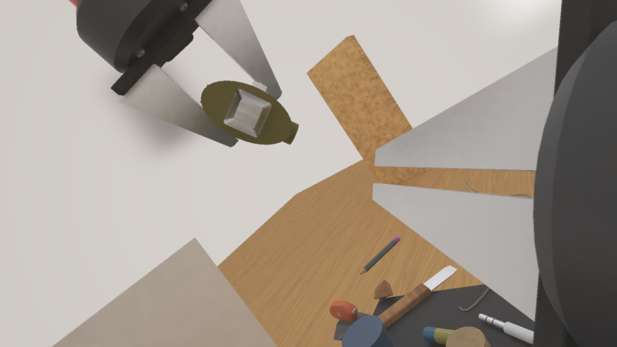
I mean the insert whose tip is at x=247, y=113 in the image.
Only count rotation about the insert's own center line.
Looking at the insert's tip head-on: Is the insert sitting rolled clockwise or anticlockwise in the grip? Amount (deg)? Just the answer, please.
anticlockwise, 20°
